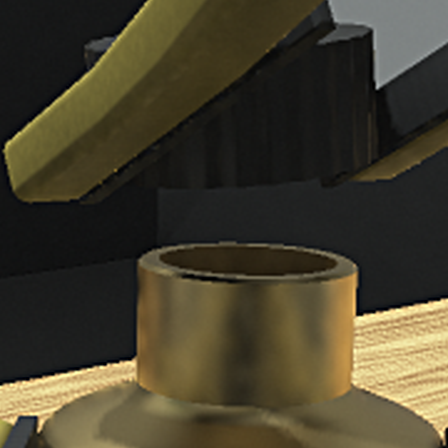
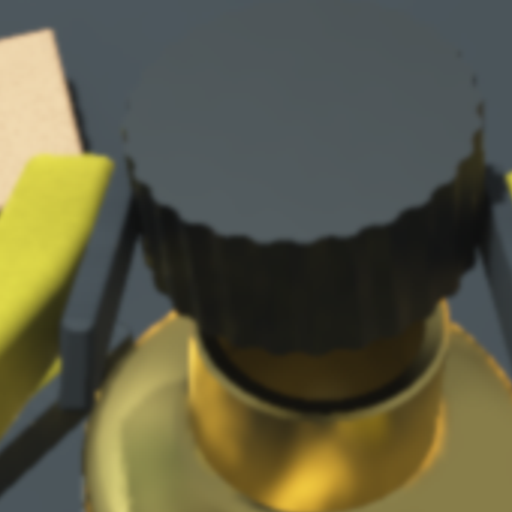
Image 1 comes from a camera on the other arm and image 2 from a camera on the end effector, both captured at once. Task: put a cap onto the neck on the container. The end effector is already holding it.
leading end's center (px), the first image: [236, 160]
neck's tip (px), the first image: [248, 259]
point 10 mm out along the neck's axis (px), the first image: [251, 158]
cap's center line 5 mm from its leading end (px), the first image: [233, 109]
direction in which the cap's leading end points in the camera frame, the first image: [0.05, 0.97, 0.22]
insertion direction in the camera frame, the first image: [-0.04, 0.99, 0.14]
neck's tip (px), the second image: [320, 314]
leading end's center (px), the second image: [313, 221]
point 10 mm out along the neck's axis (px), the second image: [326, 228]
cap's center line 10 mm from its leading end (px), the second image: [303, 129]
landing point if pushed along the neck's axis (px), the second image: [308, 303]
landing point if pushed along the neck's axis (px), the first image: [233, 259]
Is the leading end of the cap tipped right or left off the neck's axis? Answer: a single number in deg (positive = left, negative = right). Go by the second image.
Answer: -7
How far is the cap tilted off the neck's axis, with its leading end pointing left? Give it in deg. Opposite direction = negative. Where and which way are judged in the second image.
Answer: -7
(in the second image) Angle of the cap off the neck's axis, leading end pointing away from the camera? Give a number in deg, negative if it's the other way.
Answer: 0
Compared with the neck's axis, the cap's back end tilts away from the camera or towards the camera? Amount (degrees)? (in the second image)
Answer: 0°
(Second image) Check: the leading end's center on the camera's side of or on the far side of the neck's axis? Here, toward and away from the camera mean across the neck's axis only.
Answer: far side
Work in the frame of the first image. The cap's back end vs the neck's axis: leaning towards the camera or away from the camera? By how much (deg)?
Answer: towards, 4°
